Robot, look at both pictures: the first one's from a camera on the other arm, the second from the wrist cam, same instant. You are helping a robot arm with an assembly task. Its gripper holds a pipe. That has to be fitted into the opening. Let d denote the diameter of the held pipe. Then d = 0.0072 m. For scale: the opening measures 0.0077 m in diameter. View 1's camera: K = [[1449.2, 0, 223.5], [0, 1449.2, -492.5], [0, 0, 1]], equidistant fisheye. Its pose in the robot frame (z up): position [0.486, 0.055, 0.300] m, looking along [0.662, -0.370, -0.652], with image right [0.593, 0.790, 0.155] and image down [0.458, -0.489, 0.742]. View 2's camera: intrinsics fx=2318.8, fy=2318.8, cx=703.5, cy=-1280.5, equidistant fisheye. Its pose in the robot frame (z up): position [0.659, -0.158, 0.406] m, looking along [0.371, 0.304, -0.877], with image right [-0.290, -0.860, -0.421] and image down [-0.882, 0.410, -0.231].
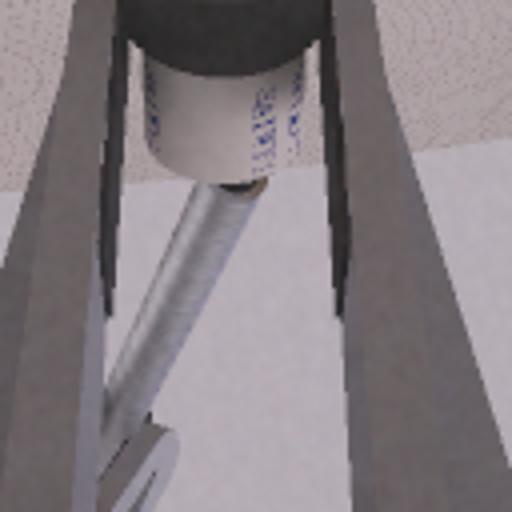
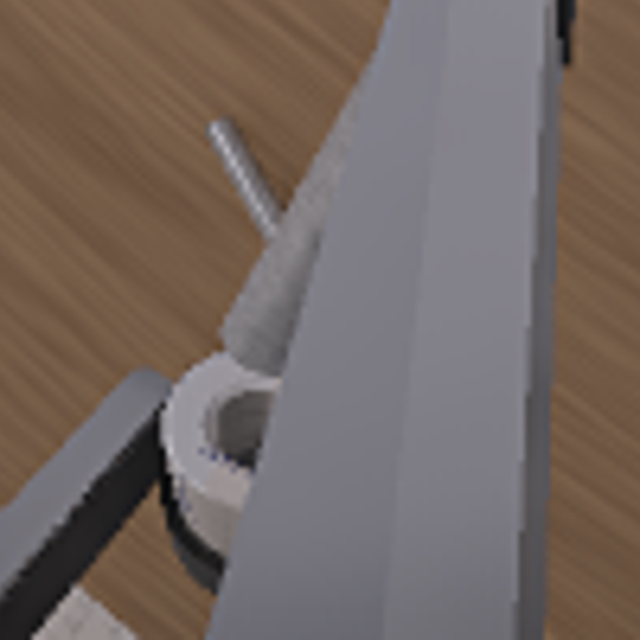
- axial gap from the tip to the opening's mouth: 9.2 mm
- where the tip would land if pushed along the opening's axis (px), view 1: (235, 109)
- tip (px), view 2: (265, 340)
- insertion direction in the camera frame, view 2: [-0.09, 0.91, 0.41]
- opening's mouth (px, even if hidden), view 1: (223, 134)
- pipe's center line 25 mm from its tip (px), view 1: (186, 275)
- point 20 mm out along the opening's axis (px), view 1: (223, 268)
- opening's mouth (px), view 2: (259, 426)
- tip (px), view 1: (235, 174)
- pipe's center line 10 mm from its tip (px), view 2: (301, 277)
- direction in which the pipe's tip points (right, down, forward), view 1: [0.22, -0.82, -0.52]
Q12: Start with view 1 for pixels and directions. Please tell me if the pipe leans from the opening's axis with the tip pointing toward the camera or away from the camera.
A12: toward
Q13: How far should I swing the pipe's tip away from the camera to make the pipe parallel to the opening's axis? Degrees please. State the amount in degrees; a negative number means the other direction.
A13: 16
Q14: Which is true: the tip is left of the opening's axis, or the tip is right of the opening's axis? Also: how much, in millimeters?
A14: right, 1.2 mm
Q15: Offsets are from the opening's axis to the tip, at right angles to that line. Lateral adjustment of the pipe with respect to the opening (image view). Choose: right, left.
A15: Left
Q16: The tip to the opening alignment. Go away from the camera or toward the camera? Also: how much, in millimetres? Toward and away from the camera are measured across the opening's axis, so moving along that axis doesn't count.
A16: toward, 4.0 mm
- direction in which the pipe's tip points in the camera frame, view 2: [-0.39, 0.89, 0.22]
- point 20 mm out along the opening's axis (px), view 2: (245, 327)
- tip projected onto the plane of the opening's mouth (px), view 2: (270, 385)
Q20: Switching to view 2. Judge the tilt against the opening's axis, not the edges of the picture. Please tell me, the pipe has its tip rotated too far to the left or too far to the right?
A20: Too far to the left.
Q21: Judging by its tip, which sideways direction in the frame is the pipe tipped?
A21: Left
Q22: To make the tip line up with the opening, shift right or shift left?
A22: left
